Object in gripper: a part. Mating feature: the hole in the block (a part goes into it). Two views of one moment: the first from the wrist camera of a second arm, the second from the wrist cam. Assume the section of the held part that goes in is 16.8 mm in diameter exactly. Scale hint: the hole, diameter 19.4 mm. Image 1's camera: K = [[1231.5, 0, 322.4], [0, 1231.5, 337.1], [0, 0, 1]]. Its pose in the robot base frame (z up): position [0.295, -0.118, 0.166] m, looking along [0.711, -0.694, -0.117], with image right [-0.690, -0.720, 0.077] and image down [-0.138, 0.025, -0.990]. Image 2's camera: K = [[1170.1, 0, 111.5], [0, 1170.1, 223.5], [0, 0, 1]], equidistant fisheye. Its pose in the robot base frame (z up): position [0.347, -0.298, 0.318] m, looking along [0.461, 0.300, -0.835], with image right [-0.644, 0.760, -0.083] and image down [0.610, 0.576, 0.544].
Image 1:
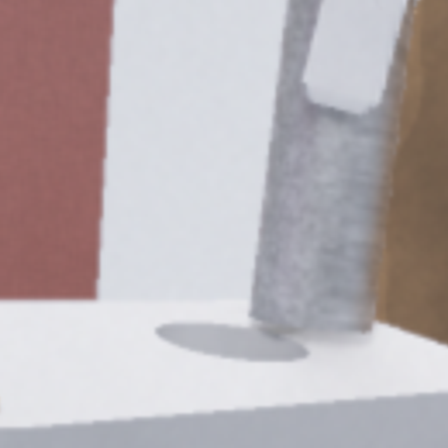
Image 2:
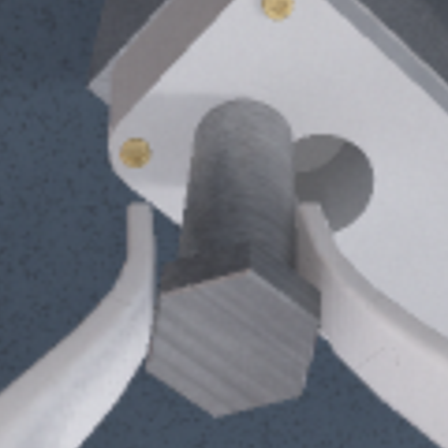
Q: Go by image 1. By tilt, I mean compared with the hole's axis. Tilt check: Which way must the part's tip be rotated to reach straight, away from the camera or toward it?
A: The tip must be rotated 7° away from the camera.

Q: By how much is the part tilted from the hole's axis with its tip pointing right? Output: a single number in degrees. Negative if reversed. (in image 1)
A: 2

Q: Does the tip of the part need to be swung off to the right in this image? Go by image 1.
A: No.

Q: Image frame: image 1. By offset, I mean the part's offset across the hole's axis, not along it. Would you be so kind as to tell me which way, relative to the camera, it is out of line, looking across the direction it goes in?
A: Away from the camera

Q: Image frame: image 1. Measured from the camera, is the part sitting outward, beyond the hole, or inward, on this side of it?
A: Outward
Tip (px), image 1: (310, 324)
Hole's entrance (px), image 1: (232, 341)
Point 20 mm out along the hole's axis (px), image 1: (256, 181)
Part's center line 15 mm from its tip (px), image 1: (324, 212)
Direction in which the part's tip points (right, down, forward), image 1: [-0.12, 0.99, 0.08]
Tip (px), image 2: (243, 145)
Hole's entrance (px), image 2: (318, 186)
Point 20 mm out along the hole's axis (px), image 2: (338, 242)
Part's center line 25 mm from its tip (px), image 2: (239, 220)
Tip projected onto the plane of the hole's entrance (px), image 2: (243, 142)
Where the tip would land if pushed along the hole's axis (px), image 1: (309, 333)
